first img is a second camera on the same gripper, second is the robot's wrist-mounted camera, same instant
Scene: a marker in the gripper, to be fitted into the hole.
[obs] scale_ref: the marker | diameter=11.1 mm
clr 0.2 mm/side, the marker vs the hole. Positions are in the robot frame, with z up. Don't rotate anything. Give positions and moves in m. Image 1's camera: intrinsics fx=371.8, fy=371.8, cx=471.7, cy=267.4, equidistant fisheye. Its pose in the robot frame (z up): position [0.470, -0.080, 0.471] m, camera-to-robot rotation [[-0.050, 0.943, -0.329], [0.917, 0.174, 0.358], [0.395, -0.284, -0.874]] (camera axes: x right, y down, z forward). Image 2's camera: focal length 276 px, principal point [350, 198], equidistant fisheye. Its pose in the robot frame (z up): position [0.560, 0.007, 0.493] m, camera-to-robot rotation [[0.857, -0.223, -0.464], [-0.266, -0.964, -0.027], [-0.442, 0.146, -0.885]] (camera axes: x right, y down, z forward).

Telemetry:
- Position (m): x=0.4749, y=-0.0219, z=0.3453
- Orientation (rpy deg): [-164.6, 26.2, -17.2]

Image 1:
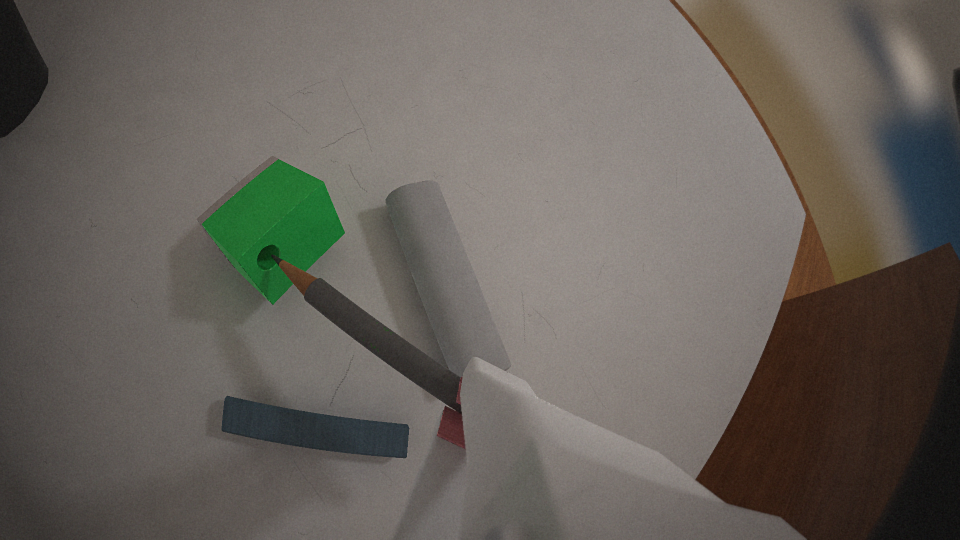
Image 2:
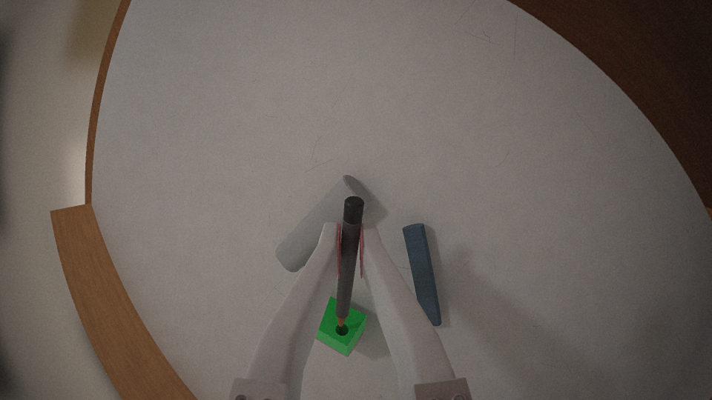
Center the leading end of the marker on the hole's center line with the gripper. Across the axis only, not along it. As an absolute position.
x=0.4765, y=-0.0226, z=0.3447
